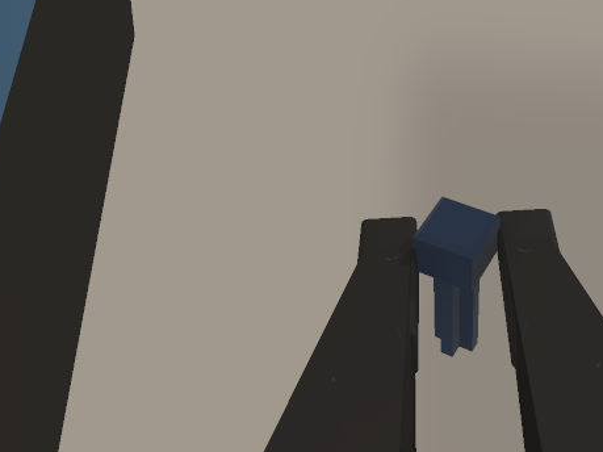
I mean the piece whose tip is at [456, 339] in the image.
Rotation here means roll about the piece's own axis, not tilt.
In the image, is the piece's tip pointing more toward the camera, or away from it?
away
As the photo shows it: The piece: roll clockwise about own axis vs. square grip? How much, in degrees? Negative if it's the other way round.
29
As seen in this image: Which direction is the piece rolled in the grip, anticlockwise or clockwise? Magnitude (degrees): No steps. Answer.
clockwise, 29°
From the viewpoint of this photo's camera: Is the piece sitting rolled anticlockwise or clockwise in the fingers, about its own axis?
clockwise
